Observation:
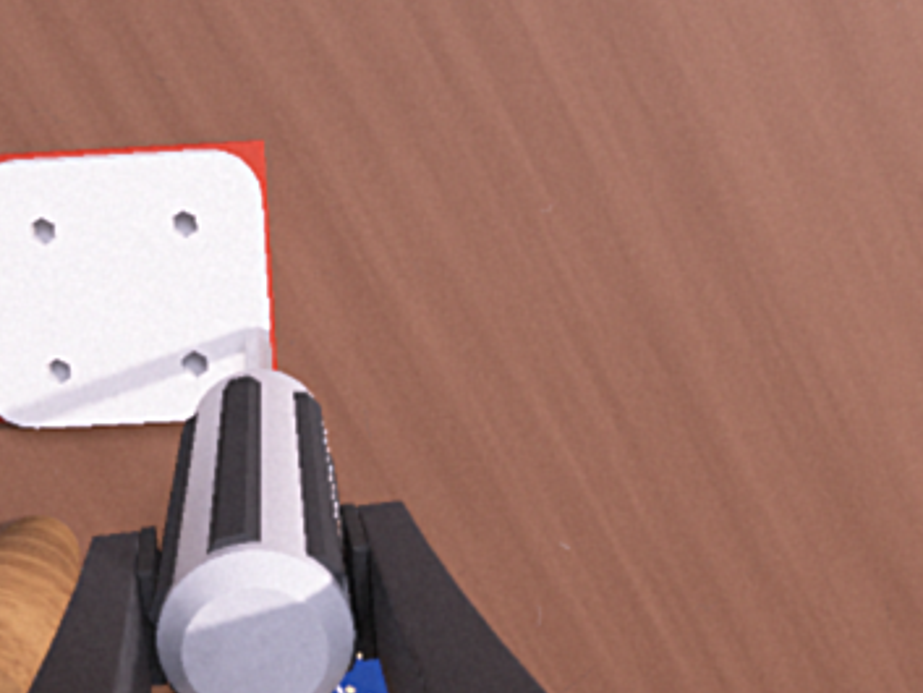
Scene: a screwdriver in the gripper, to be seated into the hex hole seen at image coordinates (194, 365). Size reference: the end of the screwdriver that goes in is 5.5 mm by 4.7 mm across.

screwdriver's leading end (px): (258, 336)
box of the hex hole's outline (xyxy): [181, 351, 207, 378]
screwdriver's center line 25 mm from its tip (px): (257, 371)
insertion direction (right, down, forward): [0.00, -0.29, 0.96]
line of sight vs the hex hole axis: 17°
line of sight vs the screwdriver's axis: 16°
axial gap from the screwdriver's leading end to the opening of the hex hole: 1 mm
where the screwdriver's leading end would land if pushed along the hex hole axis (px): (258, 335)
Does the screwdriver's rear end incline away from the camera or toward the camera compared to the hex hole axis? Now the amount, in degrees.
away, 1°
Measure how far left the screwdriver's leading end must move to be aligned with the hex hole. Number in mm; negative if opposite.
12
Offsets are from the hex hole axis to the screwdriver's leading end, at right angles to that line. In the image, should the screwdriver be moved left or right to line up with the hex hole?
Left
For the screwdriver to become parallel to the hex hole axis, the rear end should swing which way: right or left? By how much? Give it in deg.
left, 1°
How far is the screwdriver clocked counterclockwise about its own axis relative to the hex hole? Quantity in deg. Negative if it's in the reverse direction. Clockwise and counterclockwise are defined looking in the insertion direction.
2
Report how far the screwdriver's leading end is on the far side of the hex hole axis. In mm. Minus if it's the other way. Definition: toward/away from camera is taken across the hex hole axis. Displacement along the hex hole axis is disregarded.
-9
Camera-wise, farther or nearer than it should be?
Nearer
